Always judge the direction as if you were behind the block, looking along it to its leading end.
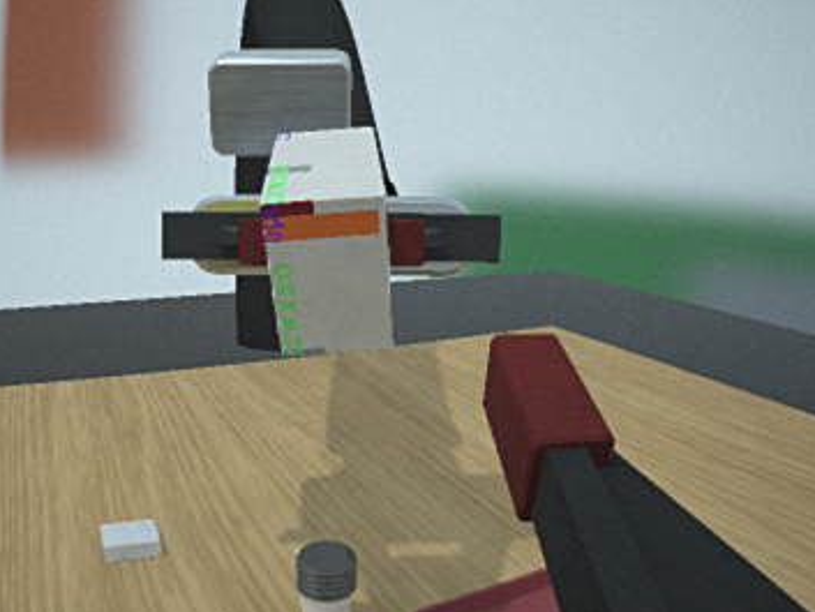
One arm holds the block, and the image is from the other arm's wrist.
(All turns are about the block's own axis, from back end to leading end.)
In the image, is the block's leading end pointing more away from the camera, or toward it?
toward
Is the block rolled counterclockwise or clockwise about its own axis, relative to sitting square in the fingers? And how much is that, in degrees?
clockwise, 6 degrees
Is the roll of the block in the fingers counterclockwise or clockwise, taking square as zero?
clockwise
